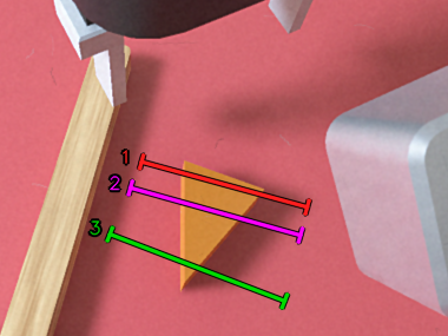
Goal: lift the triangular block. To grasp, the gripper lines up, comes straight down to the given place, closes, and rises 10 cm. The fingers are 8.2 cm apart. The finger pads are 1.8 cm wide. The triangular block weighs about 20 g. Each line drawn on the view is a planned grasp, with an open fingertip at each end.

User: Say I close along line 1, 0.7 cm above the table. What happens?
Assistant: It's held firmly, and lifts cleanly.
